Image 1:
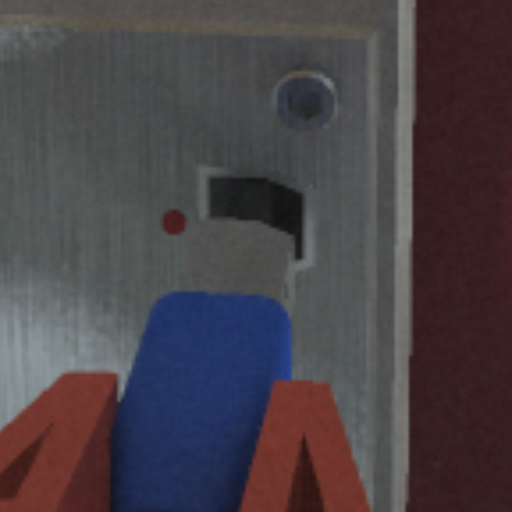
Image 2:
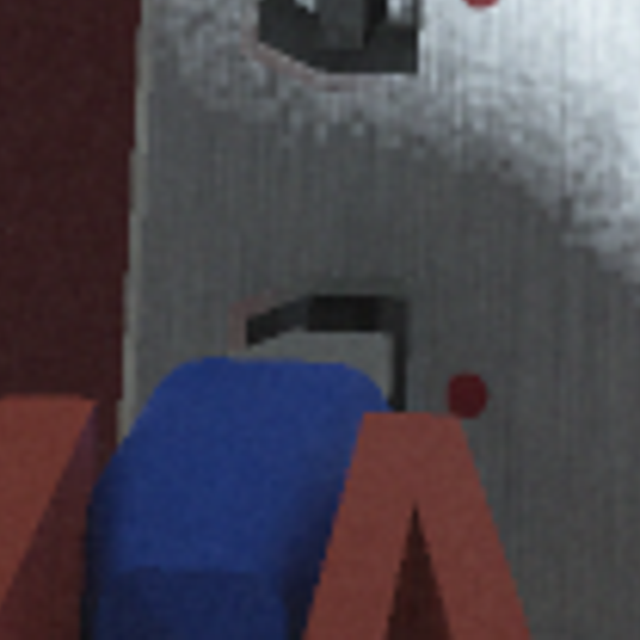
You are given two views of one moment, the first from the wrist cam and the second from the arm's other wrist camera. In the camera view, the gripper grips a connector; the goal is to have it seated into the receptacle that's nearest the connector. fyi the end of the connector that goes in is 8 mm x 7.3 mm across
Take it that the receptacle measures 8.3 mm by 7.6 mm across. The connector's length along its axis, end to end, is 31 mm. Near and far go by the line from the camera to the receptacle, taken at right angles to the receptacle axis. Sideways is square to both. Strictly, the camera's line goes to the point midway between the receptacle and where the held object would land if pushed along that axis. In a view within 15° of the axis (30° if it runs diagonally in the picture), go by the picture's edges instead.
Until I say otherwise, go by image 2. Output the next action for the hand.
It's lined up and straight, so push it straight in.
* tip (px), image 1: (247, 265)
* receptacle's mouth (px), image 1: (256, 224)
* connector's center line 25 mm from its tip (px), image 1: (188, 496)
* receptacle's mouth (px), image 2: (324, 387)
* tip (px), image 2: (306, 423)
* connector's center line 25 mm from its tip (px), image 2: (215, 629)
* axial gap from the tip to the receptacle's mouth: 0.56 cm
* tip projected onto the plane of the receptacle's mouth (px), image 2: (323, 387)
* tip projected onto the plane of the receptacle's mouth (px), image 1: (257, 224)
